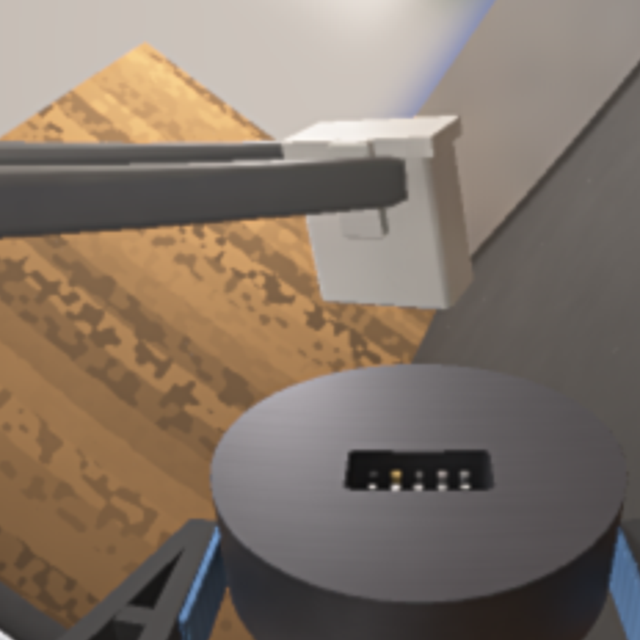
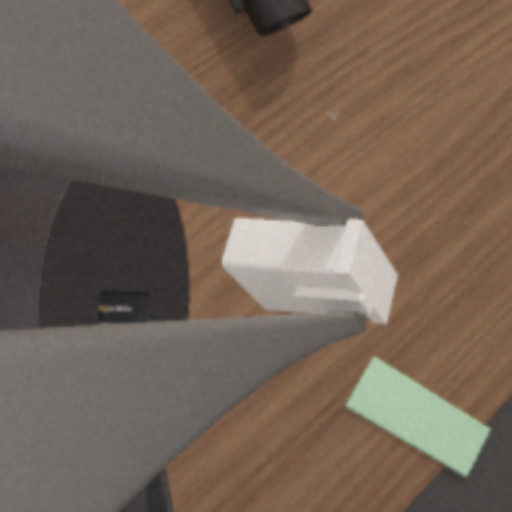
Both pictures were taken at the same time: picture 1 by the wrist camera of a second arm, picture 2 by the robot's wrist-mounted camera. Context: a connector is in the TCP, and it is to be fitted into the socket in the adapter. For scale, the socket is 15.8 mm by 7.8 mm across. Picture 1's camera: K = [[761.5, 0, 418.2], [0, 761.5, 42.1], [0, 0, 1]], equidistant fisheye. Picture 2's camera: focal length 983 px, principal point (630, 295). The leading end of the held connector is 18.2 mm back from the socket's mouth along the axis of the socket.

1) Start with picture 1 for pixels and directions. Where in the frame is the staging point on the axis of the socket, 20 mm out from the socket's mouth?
(419, 308)

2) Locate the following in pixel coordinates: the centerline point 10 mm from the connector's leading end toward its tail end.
(383, 207)

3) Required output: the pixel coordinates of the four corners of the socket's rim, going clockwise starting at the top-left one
(348, 449), (489, 449), (495, 490), (342, 490)

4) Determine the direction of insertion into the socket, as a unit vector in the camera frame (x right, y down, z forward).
[0.00, 1.00, 0.07]

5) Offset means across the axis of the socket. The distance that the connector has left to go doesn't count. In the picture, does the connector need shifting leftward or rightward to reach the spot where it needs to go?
It needs shifting rightward.

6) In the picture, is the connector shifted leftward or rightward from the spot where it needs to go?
It's shifted leftward.

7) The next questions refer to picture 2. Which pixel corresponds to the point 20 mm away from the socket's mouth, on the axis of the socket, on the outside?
(265, 323)

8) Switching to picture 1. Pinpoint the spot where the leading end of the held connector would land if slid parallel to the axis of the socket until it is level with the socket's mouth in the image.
(399, 429)

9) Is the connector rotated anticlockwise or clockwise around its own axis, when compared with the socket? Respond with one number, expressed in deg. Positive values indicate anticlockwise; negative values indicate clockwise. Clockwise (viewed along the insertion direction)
-24

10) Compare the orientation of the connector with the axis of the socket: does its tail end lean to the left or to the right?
Left

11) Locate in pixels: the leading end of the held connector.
(397, 291)

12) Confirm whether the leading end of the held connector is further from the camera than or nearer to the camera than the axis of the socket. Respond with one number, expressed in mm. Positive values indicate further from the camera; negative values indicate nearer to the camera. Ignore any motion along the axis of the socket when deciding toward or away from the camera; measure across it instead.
8.4

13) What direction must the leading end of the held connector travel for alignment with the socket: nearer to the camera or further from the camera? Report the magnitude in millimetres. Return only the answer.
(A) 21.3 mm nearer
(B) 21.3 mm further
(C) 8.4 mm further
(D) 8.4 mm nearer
D

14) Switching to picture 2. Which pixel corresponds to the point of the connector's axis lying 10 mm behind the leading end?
(316, 270)

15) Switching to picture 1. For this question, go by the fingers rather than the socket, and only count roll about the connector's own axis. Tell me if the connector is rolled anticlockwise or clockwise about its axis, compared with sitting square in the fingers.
Clockwise

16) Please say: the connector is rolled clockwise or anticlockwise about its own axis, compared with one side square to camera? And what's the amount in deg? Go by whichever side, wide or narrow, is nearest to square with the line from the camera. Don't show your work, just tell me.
Clockwise, 29°

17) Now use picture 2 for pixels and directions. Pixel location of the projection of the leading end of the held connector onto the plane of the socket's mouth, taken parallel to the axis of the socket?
(120, 260)

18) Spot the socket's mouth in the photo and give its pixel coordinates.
(125, 318)

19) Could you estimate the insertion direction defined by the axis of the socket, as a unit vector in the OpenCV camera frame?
[-1.00, -0.04, -0.04]

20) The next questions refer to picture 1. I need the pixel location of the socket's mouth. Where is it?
(419, 470)

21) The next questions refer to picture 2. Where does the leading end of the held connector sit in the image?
(250, 265)

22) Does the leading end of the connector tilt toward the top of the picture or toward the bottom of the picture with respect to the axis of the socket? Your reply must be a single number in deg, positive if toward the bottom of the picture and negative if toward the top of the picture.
-2

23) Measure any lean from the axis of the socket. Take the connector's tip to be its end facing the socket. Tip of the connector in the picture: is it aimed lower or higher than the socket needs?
higher
